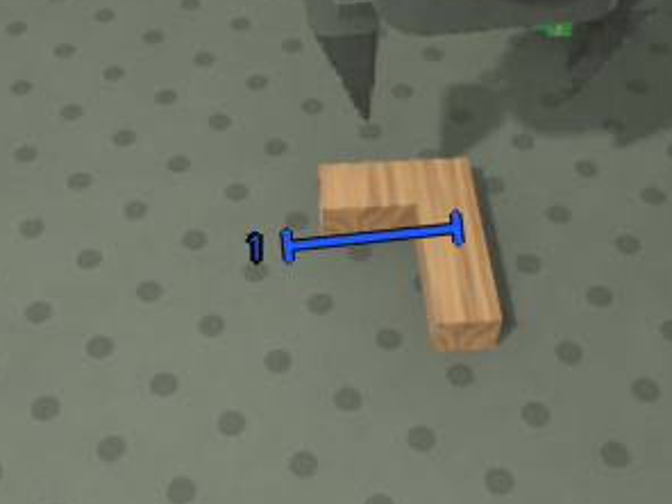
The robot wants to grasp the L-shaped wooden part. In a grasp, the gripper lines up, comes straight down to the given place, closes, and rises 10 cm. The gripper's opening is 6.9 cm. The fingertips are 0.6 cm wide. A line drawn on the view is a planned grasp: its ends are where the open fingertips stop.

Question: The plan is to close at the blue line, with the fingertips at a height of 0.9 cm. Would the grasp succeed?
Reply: No.
